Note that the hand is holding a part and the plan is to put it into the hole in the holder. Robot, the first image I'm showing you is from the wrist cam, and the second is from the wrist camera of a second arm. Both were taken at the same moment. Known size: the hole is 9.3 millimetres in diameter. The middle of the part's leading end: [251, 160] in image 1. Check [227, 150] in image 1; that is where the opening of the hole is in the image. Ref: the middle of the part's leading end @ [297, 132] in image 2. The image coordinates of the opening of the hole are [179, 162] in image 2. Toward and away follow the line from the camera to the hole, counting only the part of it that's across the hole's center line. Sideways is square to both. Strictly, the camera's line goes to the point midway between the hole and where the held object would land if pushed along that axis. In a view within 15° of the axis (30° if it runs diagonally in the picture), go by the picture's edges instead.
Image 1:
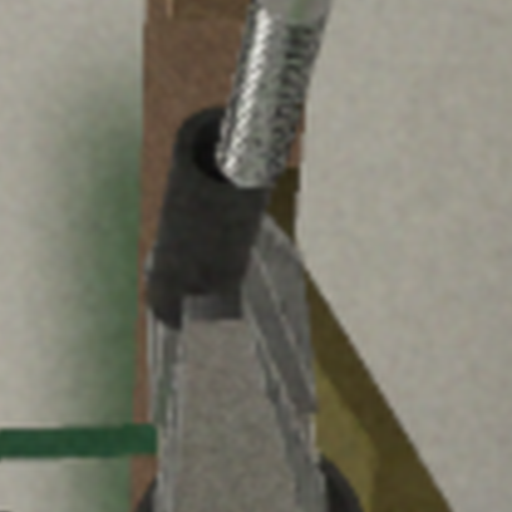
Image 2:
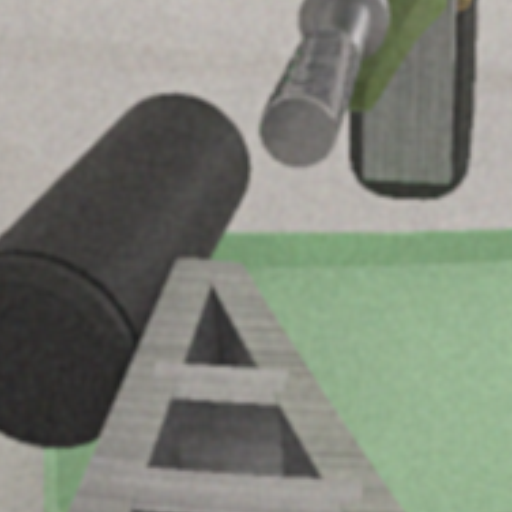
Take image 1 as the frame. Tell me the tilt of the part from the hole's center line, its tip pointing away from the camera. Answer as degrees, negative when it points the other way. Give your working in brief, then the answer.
If it were straight, the part would be seen about 34° from end-on
It's seen about 35° from end-on
Its back end leans 35 - 34 = 1° away from the camera, so its tip points towards the camera
Answer: -1
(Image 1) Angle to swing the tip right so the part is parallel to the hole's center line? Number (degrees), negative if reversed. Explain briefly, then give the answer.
Tip at [251, 160]
20 mm back along its center line: [278, 51]
If it were straight, that would be at [279, 55]
The difference has a component of 1.9 px left
At about 9.81 px/mm, that's 1.9 / 9.81 = 0.2 mm
Its back end leans asin(0.2 / 20) = 1° that way, so its tip points right
Answer: -1
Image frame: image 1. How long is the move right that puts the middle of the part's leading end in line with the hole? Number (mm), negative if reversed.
-3.0
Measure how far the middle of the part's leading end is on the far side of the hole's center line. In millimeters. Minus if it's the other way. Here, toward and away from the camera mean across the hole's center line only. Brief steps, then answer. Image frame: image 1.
Image 1: tip at [251, 160], hole at [227, 150]
Image 2: tip at [297, 132], hole at [179, 162]
Let g be the gap along the axis, d the offset away from image 1's camera, and s the offset to the right in image 1
s ≈ 3.0 mm
In image 1 it looks -0.4 mm out along the axis: 0.56 g + 0.83 d - 0.01 s = -0.4
In image 2 it looks 9.3 mm out along the axis: 0.41 g - 0.73 d - 0.55 s = 9.3
Solving: g = 11.8 mm, d = -8.4 mm
Answer: -8.4
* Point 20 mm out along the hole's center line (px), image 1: [251, 53]
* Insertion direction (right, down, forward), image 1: [0.03, 0.46, 0.89]
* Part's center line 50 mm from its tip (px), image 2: [342, 20]
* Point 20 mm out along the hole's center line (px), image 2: [225, 100]
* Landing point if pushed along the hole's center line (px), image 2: [276, 173]
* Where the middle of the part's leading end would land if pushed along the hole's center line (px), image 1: [236, 213]
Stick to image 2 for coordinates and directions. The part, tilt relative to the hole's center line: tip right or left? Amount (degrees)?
Right, 1 deg
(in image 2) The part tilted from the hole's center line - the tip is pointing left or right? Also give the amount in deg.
Right, 1 deg
